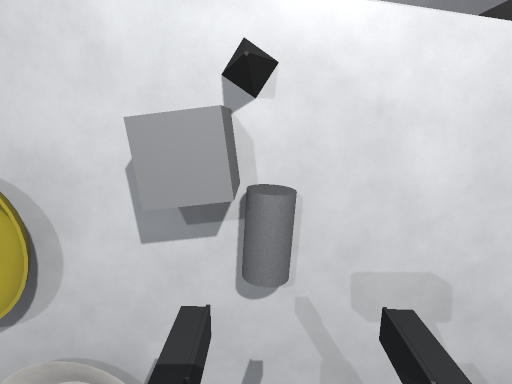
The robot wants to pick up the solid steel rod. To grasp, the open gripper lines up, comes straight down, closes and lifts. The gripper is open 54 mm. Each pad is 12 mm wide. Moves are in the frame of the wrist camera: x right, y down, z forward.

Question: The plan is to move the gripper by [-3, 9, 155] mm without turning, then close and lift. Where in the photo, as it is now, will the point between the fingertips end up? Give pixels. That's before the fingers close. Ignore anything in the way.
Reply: [268, 253]

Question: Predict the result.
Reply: It's held firmly, and lifts cleanly.
